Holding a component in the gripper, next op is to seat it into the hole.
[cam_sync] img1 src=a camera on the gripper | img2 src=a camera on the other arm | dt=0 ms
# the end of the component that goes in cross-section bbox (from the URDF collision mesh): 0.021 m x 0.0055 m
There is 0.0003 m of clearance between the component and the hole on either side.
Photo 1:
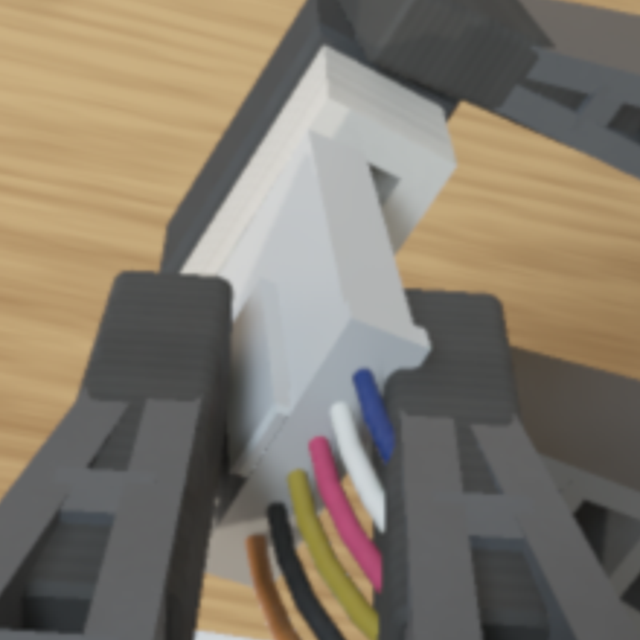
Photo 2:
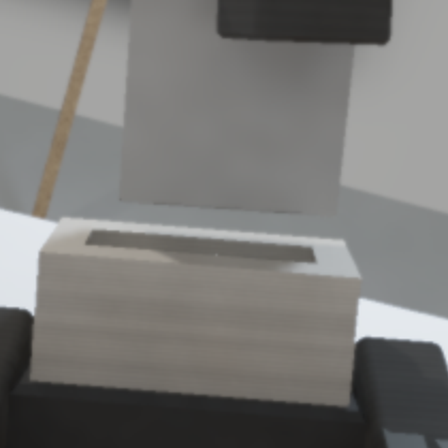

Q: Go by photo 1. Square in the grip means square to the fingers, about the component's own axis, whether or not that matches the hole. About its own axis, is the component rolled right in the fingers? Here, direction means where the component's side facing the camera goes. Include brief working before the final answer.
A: Across its leading end, its midline runs from (248, 225) to (304, 248)
Square in the fingers, that would run from (244, 237) to (308, 237)
So it's rolled about 25° right
Answer: yes

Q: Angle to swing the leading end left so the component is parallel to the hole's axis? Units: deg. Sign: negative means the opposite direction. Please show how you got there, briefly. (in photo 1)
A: Leading end at (276, 237)
20 mm back along its center line: (298, 392)
If it were straight, that would be at (274, 381)
The difference has a component of 23.8 px right
At about 14.01 px/mm, that's 23.8 / 14.01 = 1.7 mm
Its rear end leans asin(1.7 / 20) = 5° that way, so its leading end points left
Answer: -5

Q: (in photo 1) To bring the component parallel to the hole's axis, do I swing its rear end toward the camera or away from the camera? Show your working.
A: If it were straight, the component would be seen about 30° from end-on
It's seen about 33° from end-on
Its rear end leans 33 - 30 = 3° away from the camera, so its leading end points toward the camera
Answer: toward

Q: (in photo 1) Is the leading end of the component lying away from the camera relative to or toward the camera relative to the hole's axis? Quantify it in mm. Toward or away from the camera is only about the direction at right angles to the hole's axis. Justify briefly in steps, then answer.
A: Photo 1: leading end at (276, 237), hole at (309, 258)
Photo 2: leading end at (226, 201), hole at (201, 245)
Let g be the gap along the axis, d the offset away from photo 1's camera, and s the offset to the right in photo 1
s ≈ -2.8 mm
In photo 1 it looks -1.9 mm out along the axis: 0.52 g + 0.86 d + 0.02 s = -1.9
In photo 2 it looks 4.5 mm out along the axis: 0.97 g - 0.13 d - 0.22 s = 4.5
Solving: g = 3.4 mm, d = -4.2 mm
Answer: 4.2 mm toward

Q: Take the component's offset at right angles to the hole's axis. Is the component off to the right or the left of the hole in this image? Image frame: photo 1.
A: The left
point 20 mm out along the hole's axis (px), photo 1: (313, 399)
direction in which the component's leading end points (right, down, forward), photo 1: [-0.13, -0.37, 0.92]
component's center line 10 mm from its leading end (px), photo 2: (235, 103)
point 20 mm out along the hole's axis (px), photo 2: (218, 34)
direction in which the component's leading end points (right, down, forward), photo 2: [-0.08, 0.98, 0.20]
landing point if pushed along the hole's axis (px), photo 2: (224, 235)
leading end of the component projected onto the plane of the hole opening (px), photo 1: (276, 217)
